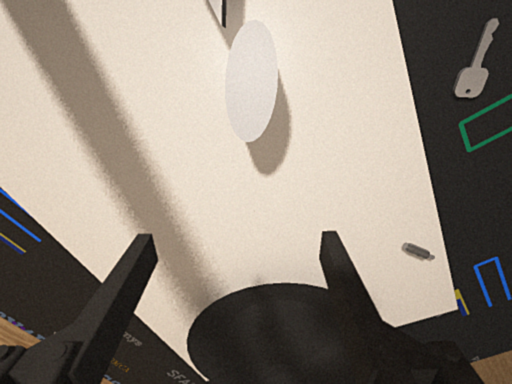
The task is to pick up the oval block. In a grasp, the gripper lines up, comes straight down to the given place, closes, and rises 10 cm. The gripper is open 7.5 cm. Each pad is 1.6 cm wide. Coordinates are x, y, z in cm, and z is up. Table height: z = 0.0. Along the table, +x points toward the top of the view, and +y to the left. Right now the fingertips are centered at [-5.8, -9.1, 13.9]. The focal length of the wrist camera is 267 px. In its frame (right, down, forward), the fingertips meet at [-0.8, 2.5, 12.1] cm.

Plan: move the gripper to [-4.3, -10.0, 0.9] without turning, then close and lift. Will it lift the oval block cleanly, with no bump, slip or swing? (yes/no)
no
